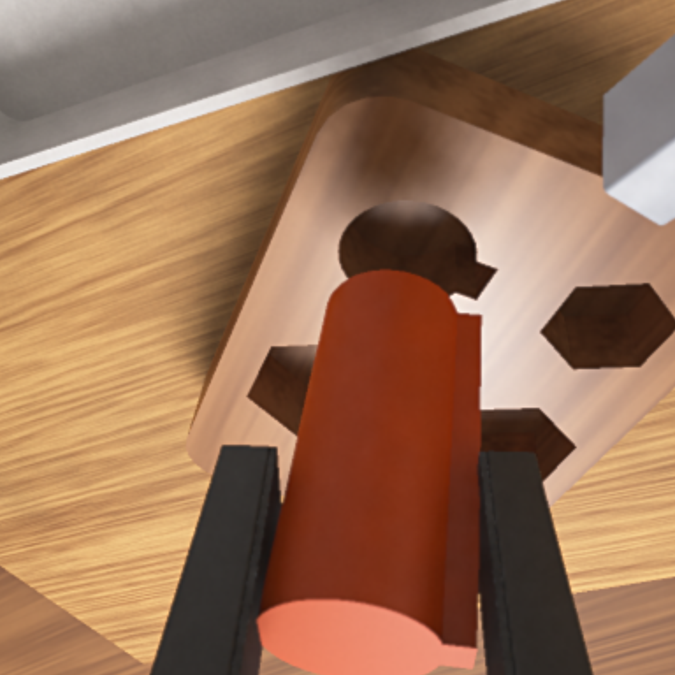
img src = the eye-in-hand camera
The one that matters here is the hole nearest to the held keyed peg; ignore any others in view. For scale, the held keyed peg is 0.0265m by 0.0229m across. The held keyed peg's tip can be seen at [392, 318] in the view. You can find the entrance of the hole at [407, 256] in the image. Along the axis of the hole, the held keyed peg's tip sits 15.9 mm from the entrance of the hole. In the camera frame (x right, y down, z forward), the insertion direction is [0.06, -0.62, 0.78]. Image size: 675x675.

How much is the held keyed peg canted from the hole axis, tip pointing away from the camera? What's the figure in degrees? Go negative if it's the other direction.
-2
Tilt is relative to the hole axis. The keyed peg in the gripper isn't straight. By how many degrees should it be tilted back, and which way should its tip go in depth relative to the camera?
2°, tip away from the camera
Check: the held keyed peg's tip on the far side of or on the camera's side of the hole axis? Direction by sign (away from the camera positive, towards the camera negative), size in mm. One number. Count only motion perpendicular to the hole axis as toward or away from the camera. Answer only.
0.5
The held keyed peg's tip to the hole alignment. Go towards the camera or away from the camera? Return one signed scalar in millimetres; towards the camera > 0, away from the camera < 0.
0.5
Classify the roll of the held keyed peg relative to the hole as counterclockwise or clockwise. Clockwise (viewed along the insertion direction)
counterclockwise
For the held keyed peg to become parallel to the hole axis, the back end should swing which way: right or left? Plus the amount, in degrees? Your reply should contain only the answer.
right, 3°
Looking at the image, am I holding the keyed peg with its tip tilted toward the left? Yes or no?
No
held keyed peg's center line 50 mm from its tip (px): [352, 617]
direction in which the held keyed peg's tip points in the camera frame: [0.11, -0.65, 0.75]
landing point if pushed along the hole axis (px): [396, 257]
